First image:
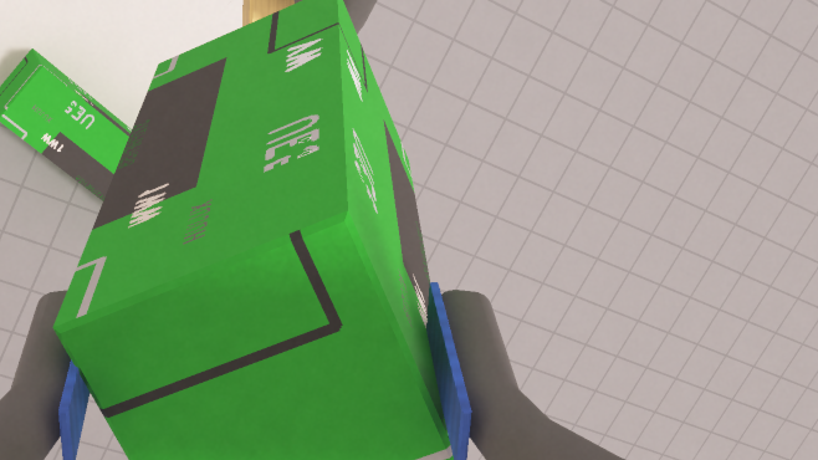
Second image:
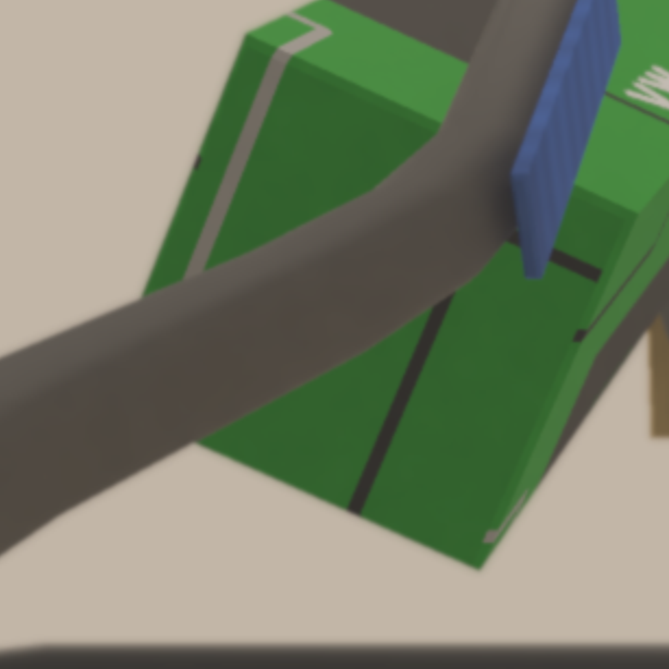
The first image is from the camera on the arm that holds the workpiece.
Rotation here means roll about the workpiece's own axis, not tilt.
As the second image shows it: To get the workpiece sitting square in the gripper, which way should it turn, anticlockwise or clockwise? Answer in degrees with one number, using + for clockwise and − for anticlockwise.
-24

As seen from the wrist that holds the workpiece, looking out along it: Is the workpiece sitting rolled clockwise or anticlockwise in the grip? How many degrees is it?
24° anticlockwise

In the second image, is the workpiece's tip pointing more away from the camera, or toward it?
toward
